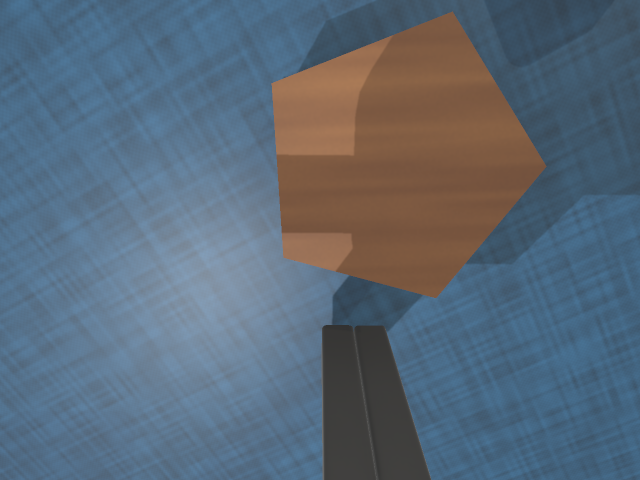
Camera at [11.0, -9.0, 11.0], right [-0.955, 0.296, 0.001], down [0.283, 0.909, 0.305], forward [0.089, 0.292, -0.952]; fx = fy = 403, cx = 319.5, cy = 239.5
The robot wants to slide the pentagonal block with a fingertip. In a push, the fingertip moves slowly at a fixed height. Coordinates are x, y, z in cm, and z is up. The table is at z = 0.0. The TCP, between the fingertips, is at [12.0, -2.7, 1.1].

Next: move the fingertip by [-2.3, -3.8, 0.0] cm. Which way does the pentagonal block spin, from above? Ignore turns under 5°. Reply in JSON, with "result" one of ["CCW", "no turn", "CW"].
{"result": "CCW"}
